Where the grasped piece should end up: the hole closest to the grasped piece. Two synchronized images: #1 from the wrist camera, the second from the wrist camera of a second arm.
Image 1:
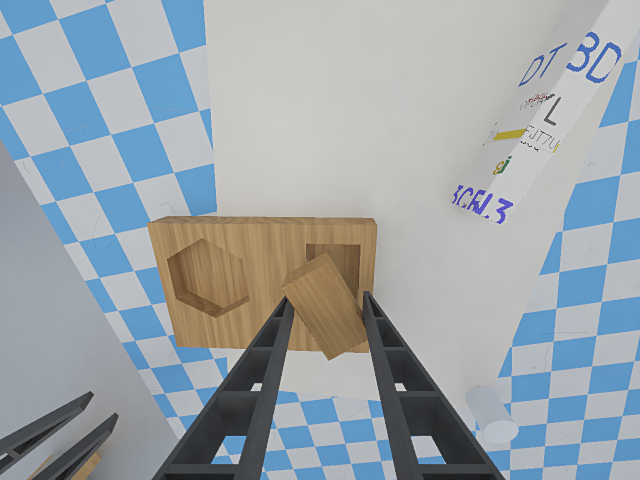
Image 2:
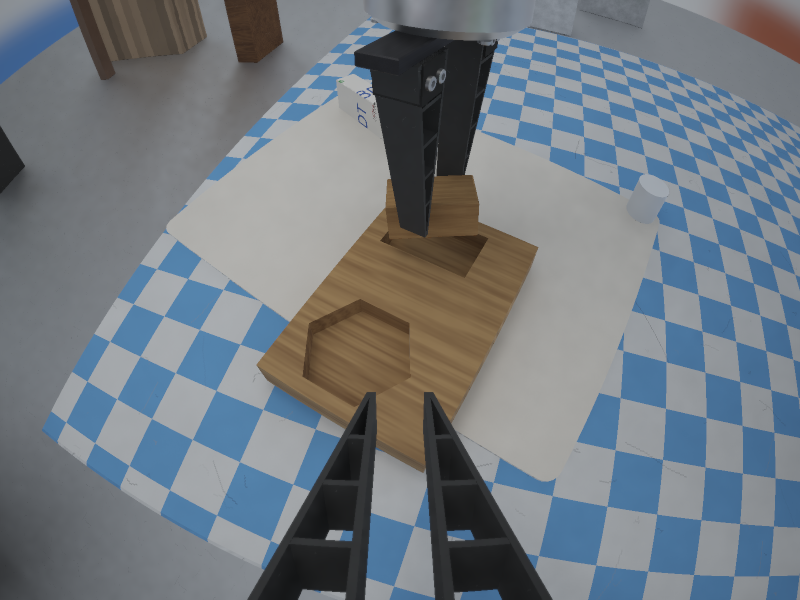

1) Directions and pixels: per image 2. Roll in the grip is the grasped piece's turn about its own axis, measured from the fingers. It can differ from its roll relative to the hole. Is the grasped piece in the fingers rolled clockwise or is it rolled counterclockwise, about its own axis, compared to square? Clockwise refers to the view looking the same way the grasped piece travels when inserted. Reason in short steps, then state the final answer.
Across its leading end, its midline runs from (391,224) to (473,220)
Square in the fingers, that would run from (397,212) to (470,234)
So it's rolled about 30° counterclockwise
Final answer: counterclockwise
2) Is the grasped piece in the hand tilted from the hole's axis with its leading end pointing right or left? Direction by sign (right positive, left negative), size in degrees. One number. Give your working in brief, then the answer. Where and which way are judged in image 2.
Leading end at (432,222)
10 mm back along its center line: (431,208)
If it were straight, that would be at (433,209)
The difference has a component of 1.5 px left
At about 1.84 px/mm, that's 1.5 / 1.84 = 0.8 mm
Its rear end leans asin(0.8 / 10) = 5° that way, so its leading end points right
Final answer: 5
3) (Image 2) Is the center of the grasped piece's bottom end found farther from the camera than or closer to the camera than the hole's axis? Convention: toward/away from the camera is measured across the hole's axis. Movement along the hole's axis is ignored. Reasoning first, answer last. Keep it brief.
Image 2: leading end at (432,222), hole at (434,239)
Image 1: leading end at (327,295), hole at (332,283)
Let g be the gap along the axis, d the offset away from image 2's camera, and s the offset to the right in image 2
s ≈ -2.1 mm
In image 2 it looks 9.2 mm out along the axis: 0.67 g + 0.74 d = 9.2
In image 1 it looks 7.4 mm out along the axis: 0.49 g - 0.39 d + 0.78 s = 7.4
Solving: g = 16.5 mm, d = -2.5 mm
Final answer: closer
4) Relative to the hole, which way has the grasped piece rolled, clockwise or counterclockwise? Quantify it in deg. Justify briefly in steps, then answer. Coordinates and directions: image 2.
Across its leading end, its midline runs from (391,224) to (473,220)
Matched to the hole, that would run from (397,212) to (469,234)
So it's rolled about 30° counterclockwise
Final answer: counterclockwise, 30°
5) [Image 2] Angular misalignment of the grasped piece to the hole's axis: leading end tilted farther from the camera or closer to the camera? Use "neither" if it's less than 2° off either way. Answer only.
closer
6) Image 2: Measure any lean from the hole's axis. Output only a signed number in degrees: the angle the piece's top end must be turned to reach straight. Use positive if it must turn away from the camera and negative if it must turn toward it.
-7
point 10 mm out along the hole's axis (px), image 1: (332,291)
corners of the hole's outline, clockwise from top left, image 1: (305,243), (360,244), (357,318), (308,317)
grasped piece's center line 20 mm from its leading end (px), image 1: (328,312)
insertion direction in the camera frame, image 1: [0.04, -0.32, 0.95]
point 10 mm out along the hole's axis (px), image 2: (435,227)
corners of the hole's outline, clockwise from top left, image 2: (408,205), (488,238), (464,278), (380,240)
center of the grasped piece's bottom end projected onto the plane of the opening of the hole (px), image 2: (431,242)
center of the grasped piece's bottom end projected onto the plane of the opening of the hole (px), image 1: (328,281)
